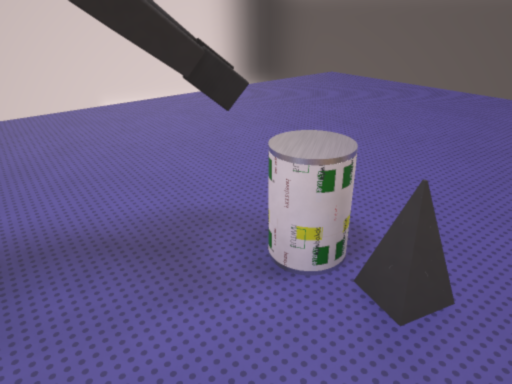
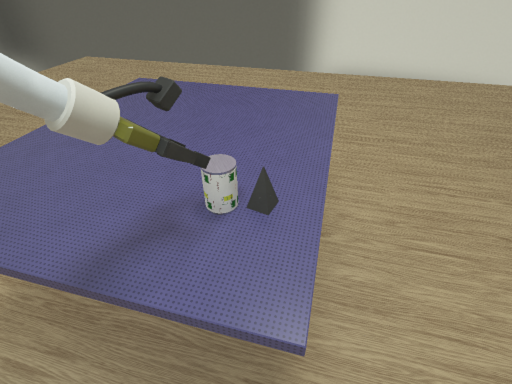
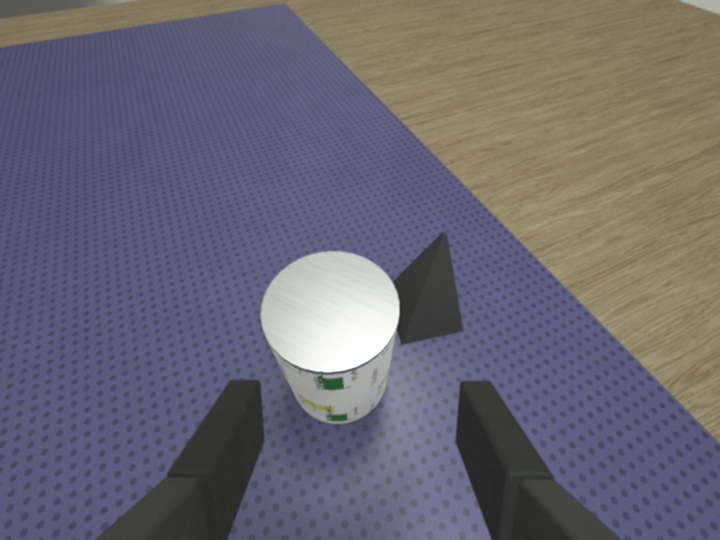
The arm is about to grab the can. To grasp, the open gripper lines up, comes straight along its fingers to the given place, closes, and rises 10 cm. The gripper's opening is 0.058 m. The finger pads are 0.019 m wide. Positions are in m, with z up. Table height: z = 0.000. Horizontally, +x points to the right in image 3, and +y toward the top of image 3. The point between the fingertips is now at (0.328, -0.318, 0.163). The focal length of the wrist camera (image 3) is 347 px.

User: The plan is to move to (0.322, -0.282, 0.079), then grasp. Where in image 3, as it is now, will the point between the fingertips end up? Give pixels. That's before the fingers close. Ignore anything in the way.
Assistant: (348, 383)

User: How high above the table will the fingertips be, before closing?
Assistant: 0.079 m

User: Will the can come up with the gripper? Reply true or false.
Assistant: false
